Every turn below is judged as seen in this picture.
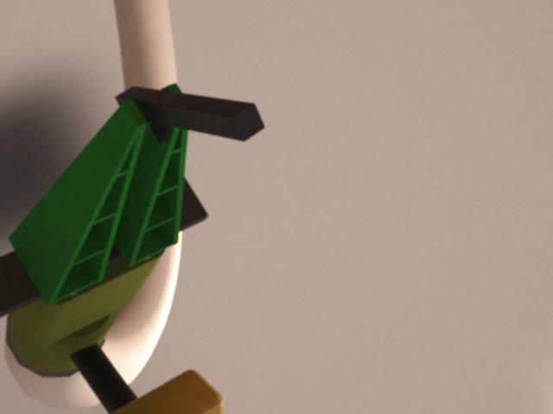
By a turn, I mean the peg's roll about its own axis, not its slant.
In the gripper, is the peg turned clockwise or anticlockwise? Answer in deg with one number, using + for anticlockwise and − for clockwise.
11
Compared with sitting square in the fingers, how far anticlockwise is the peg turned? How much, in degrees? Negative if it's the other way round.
11
